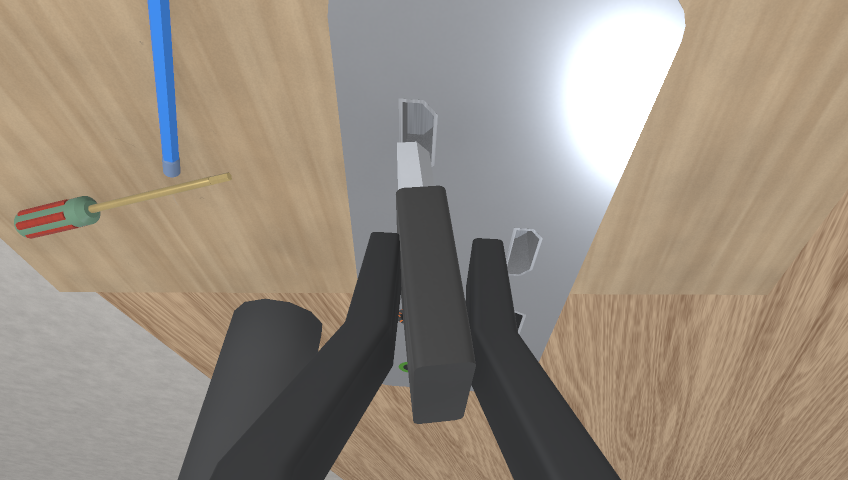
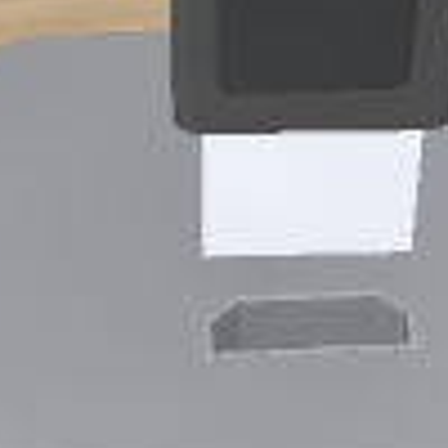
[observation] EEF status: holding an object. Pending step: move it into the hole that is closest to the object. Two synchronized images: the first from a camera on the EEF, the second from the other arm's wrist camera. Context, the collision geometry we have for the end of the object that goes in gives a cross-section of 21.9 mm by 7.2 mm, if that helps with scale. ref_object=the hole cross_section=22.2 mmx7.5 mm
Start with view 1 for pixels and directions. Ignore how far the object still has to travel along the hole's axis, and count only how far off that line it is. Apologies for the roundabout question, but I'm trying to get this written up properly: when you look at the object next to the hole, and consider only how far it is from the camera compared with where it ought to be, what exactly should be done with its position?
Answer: Move it farther from the camera
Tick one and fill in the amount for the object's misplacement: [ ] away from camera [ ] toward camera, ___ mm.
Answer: Toward camera, 0.8 mm
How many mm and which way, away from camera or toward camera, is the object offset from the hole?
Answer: 0.8 mm toward the camera.
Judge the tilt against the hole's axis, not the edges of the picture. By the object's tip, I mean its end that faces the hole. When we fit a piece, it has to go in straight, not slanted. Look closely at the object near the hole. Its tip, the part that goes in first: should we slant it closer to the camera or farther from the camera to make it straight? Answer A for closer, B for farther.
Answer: B
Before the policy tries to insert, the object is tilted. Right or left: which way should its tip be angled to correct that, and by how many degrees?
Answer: Right, 9.9 degrees
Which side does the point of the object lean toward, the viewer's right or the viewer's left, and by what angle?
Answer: The viewer's left, 9.9°
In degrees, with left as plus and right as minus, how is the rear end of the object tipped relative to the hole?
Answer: -9.9°
